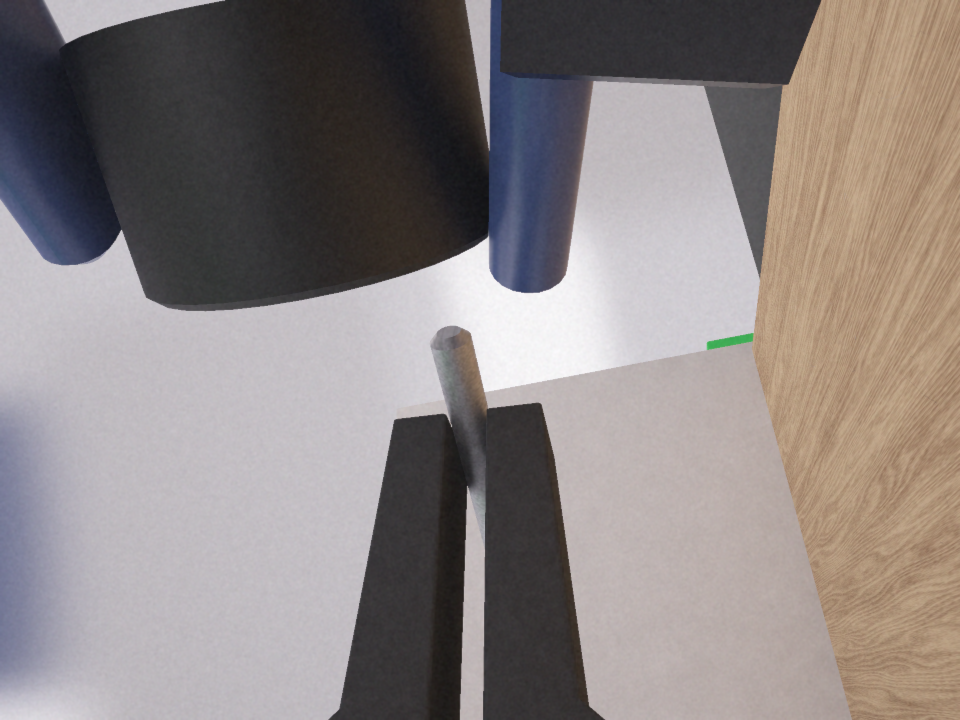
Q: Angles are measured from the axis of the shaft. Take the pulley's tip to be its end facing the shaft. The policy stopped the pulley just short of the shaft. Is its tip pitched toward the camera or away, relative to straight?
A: Its tip is pitched toward the camera.

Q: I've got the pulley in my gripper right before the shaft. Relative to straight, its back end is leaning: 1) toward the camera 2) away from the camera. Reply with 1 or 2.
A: 2

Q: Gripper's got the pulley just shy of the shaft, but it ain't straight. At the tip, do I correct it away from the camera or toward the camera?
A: Away

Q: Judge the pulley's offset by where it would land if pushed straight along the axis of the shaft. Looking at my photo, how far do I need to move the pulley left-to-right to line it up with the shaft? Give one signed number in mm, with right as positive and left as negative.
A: +9.4 mm

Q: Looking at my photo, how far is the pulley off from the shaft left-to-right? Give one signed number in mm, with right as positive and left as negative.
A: -9.4 mm

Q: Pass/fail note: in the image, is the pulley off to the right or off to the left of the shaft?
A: Off to the left

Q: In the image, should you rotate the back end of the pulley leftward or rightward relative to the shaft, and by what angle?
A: Leftward, 3°

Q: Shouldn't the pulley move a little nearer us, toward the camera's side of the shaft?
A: No
